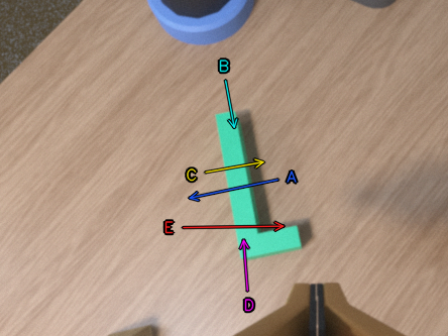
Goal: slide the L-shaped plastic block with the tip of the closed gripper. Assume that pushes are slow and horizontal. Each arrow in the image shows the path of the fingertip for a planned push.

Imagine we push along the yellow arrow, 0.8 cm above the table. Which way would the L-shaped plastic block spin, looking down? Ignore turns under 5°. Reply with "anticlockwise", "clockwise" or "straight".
clockwise
